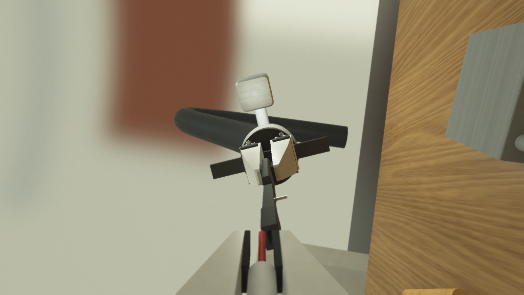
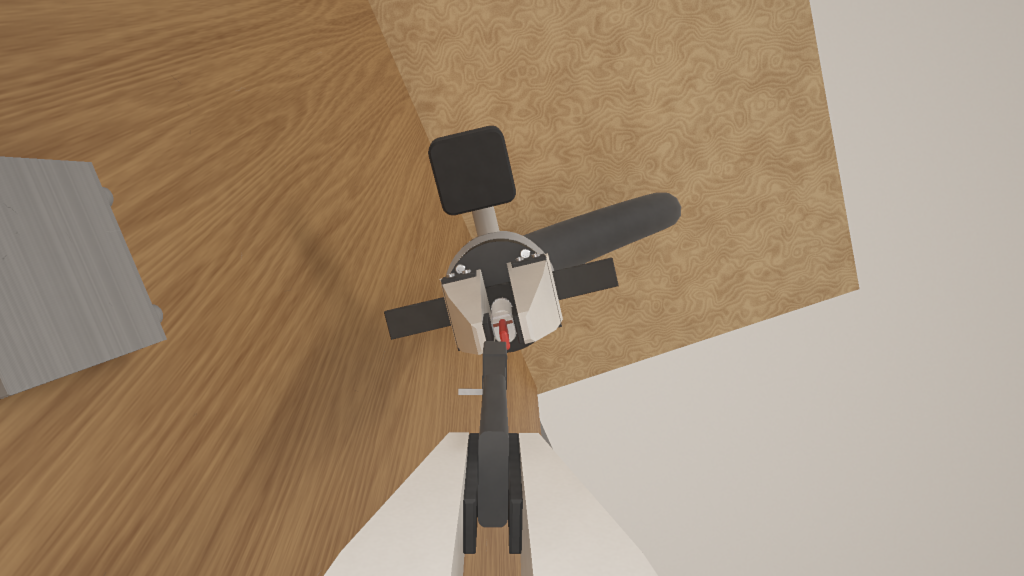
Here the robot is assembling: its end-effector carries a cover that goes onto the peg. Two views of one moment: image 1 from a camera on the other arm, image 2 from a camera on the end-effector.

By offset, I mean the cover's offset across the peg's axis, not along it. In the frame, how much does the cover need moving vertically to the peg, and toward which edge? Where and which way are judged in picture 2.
4.6 mm, toward the top edge
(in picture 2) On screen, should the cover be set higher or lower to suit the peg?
higher
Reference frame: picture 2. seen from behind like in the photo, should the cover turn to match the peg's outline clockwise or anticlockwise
anticlockwise
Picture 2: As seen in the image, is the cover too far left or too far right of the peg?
Too far left
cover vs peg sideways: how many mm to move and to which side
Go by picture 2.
3.4 mm, right
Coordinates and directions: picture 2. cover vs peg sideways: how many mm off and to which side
3.4 mm, left
